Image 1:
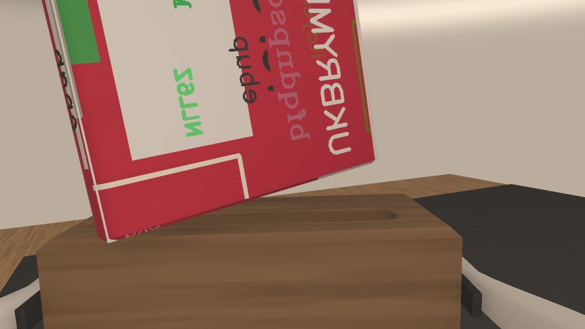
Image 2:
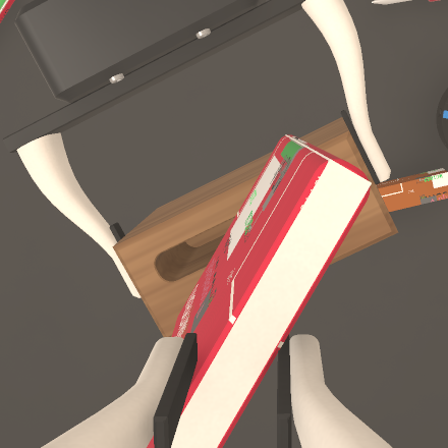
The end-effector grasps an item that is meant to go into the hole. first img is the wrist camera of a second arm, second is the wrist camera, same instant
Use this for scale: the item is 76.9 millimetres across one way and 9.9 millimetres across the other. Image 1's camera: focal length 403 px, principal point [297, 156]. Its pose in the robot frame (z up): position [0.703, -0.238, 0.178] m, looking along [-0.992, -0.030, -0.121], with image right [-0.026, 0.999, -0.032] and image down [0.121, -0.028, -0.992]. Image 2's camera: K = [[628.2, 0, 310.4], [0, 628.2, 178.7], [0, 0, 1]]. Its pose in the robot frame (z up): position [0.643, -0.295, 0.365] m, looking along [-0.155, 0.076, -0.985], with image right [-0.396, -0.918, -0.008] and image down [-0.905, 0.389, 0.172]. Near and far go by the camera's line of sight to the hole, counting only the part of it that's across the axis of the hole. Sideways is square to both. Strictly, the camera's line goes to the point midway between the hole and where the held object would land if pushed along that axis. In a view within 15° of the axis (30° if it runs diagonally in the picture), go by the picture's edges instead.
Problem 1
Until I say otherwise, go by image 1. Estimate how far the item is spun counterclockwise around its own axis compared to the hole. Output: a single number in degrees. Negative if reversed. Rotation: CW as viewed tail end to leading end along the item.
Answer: 33

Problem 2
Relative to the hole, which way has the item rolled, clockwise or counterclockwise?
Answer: counterclockwise

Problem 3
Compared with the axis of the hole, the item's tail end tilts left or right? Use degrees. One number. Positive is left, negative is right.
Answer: 8

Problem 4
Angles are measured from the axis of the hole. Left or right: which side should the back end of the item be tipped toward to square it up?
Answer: Right

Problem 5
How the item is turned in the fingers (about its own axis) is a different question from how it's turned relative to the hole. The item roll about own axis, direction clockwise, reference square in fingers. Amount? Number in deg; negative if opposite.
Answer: 30

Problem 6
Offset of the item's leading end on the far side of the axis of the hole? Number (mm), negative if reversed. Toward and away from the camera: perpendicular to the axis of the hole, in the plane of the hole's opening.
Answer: -1

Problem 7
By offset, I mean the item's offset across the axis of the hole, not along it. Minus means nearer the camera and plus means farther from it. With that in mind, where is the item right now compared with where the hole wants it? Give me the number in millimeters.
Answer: -1 mm
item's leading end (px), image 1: [261, 192]
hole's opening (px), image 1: [244, 217]
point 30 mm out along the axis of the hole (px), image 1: [239, 100]
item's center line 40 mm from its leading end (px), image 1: [233, 32]
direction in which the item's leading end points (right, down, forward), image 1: [0.16, 0.98, 0.13]
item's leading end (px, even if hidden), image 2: [241, 235]
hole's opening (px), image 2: [255, 225]
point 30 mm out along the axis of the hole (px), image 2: [245, 249]
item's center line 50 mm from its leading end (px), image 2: [239, 272]
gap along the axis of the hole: 6 mm
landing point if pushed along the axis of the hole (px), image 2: [243, 230]
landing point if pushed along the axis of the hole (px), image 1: [262, 217]
